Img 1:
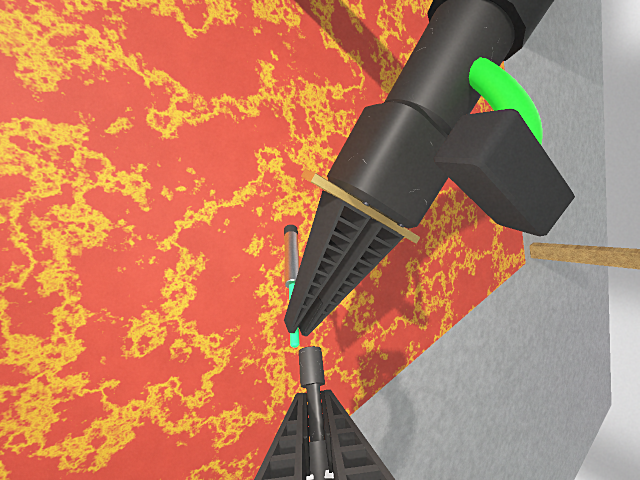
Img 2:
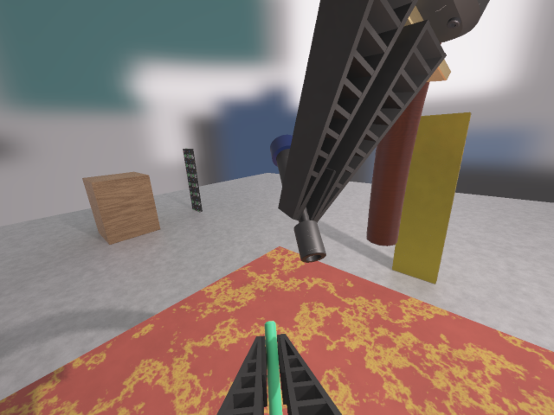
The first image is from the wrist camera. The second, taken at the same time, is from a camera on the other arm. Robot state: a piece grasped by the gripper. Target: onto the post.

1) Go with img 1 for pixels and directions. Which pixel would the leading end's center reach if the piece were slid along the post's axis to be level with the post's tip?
[306, 309]

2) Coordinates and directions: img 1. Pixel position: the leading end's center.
[309, 349]

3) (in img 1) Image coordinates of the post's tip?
[294, 346]

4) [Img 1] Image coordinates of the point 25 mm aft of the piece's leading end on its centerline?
[314, 402]

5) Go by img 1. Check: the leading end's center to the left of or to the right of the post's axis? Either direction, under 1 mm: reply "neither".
Right

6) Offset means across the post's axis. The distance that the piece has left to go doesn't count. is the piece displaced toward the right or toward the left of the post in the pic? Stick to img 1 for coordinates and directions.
toward the right

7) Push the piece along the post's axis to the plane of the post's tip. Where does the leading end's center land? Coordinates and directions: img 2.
[323, 313]

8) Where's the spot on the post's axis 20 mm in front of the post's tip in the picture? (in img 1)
[295, 374]

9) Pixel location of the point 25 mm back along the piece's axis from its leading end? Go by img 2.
[302, 214]

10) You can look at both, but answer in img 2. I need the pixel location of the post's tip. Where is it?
[269, 321]

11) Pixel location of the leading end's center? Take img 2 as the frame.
[313, 258]

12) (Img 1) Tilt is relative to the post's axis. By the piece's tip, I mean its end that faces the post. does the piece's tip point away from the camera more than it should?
no

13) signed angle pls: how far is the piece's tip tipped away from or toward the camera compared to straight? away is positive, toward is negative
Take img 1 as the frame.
-6°

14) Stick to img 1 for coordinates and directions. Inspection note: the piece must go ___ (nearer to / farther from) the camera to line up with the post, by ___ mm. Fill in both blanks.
Farther from, 53.1 mm

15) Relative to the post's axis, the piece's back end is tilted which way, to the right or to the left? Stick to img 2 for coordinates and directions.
Left

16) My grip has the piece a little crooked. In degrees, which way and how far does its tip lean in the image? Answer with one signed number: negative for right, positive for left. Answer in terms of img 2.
-5°

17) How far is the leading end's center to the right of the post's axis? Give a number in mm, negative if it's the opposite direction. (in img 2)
27.3
